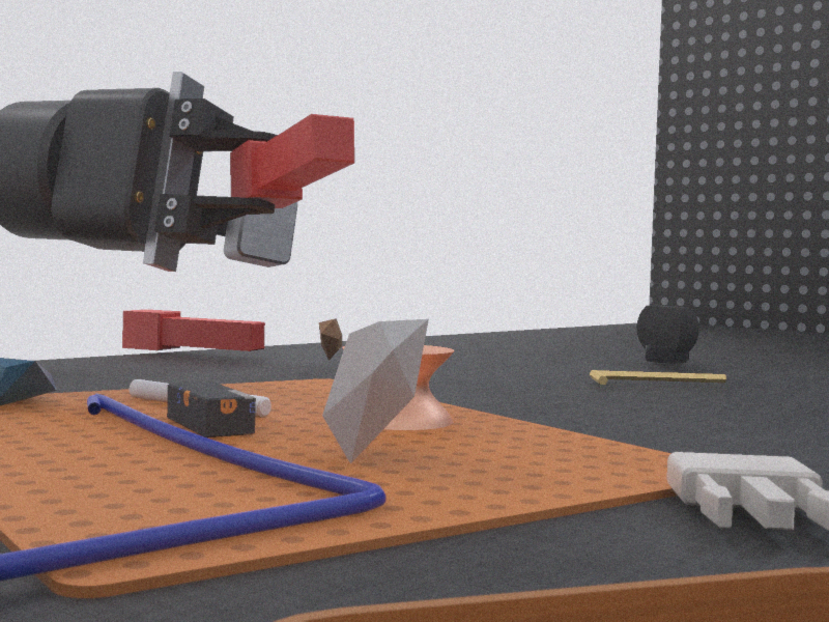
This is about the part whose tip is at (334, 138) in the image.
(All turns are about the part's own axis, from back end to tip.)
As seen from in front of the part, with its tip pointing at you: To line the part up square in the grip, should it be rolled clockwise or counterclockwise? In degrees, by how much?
9° clockwise
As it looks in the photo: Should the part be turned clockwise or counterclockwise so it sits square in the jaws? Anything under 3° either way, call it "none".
clockwise
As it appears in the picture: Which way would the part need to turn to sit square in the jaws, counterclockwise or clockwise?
clockwise
